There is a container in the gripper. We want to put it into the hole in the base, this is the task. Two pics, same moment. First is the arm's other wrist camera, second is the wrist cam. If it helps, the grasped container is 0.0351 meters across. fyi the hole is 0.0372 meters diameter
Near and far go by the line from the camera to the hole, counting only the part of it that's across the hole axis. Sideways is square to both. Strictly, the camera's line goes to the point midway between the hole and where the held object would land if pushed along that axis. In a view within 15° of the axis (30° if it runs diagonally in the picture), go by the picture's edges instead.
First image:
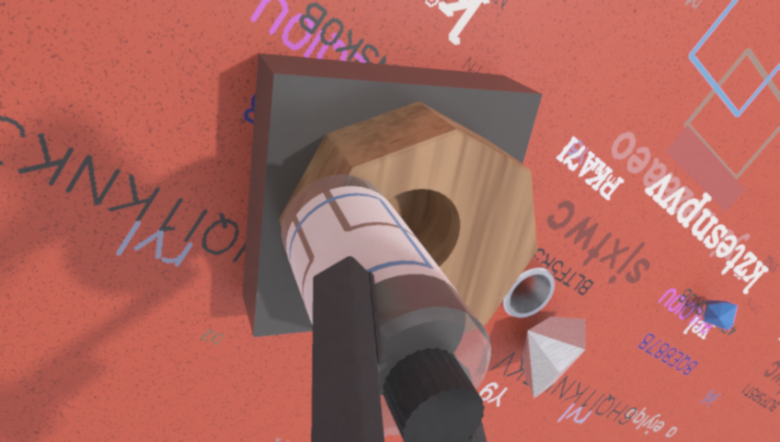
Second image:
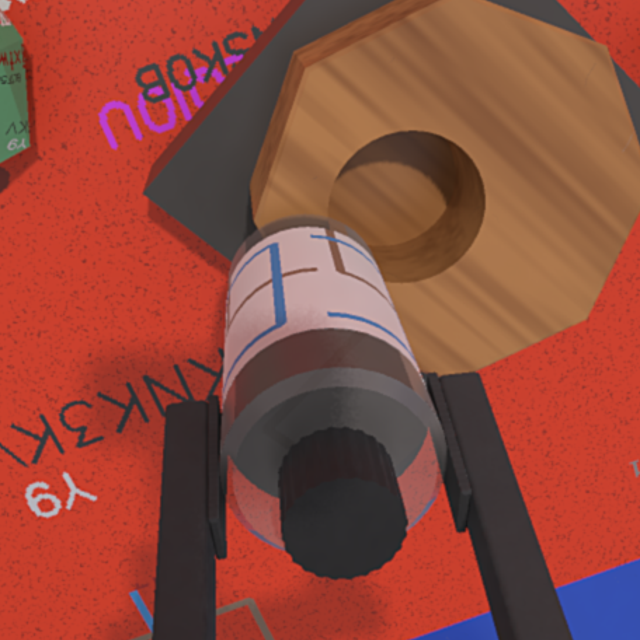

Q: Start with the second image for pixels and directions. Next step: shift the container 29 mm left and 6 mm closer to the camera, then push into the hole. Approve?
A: No. That move goes the wrong way. Shift the container 29 mm right and 6 mm closer to the camera. Then push it straight in.
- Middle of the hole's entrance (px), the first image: [412, 237]
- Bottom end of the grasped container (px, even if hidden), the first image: [335, 222]
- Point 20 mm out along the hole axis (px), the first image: [436, 268]
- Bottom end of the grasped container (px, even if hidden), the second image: [302, 281]
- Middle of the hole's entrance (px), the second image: [407, 209]
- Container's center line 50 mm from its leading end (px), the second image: [322, 394]
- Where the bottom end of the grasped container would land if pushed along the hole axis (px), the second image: [302, 280]
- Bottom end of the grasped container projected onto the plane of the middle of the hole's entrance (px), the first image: [334, 221]

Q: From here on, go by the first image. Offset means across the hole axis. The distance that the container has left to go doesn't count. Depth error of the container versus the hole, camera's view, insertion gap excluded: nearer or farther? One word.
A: nearer

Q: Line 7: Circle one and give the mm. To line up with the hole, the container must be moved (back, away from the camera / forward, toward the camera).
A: Back, away from the camera, 24 mm
